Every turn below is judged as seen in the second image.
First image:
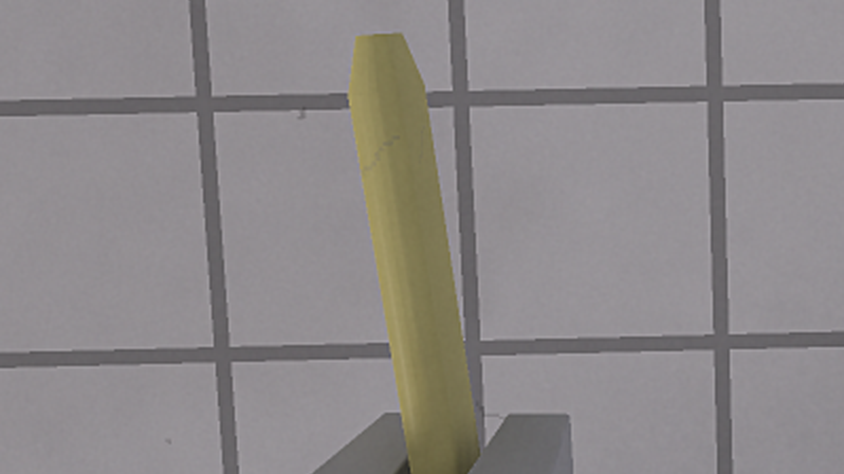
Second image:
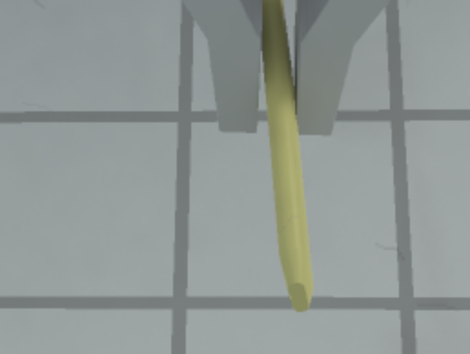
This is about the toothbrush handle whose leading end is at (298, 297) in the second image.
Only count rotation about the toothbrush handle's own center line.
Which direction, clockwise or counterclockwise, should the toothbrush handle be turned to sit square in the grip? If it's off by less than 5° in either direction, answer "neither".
Clockwise
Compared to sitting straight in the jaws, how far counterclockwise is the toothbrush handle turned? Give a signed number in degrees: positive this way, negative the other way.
10
